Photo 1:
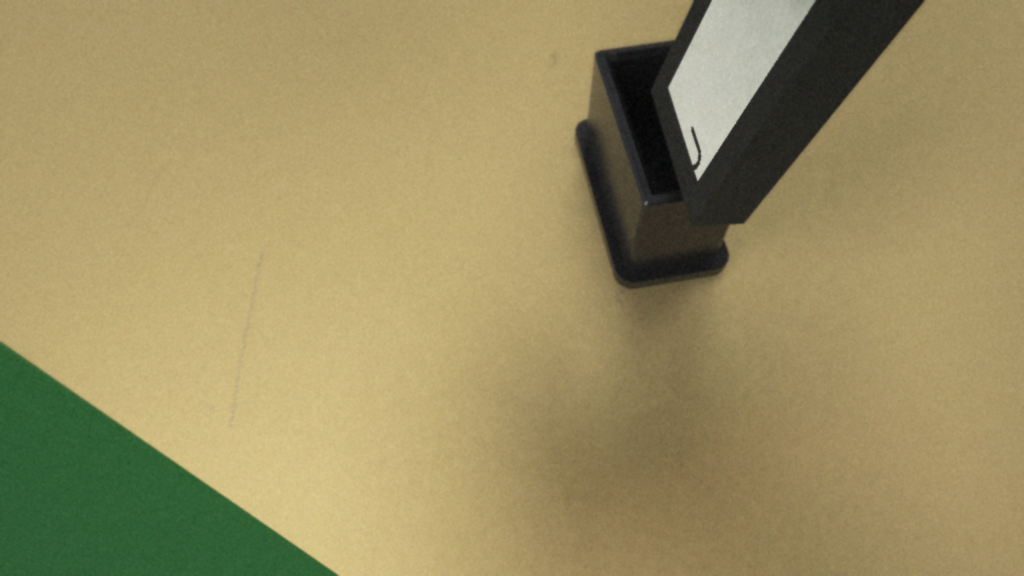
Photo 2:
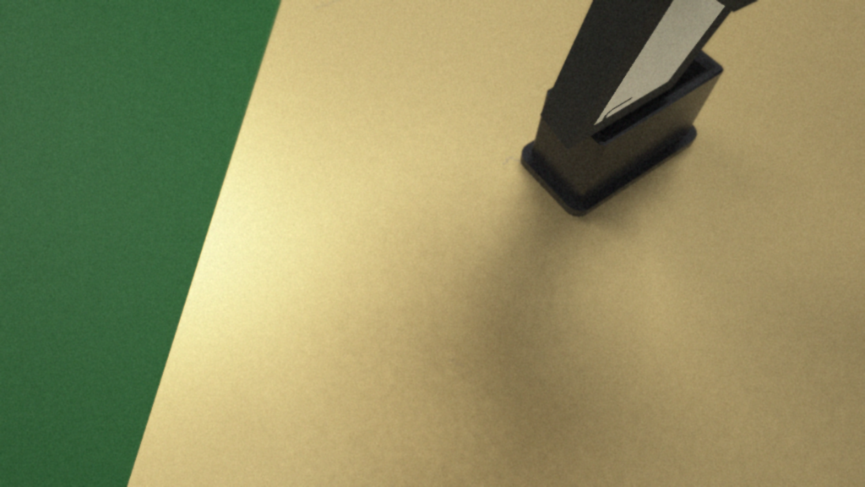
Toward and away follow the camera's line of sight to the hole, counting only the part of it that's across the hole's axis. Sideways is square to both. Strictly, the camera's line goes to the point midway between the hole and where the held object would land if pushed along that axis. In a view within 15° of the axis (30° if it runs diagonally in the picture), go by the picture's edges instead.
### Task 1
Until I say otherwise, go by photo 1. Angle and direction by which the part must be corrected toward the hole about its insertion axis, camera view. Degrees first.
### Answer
2° counterclockwise
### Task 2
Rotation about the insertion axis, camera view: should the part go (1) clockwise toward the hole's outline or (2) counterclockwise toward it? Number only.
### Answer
2
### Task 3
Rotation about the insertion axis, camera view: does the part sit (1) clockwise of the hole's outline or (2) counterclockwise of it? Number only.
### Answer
1
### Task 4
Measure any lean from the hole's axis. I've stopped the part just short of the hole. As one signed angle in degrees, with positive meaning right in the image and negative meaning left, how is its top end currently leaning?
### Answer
10°
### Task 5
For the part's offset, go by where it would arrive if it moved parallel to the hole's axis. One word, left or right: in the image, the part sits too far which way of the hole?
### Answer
right
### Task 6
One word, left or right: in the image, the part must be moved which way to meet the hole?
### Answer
left
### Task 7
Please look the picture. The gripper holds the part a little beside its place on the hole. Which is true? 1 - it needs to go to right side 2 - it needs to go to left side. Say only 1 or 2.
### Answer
2
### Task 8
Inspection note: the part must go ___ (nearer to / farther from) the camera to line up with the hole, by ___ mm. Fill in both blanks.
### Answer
Farther from, 8 mm
